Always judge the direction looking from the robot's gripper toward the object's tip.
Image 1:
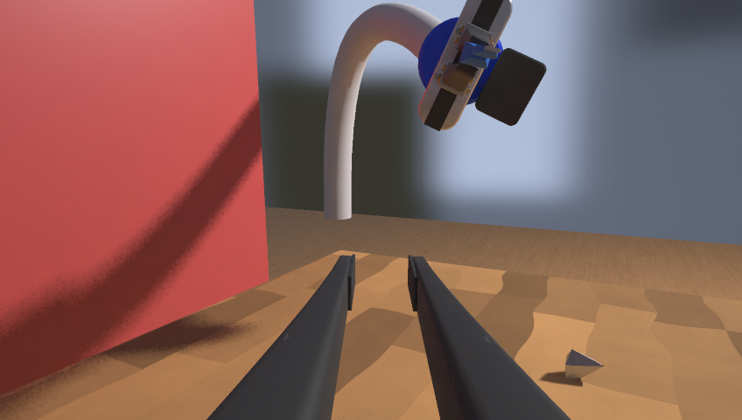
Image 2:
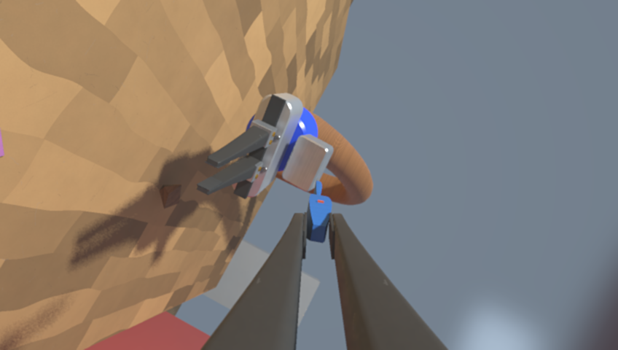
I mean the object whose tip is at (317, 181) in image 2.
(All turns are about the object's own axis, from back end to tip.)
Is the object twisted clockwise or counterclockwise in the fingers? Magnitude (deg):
clockwise, 10°
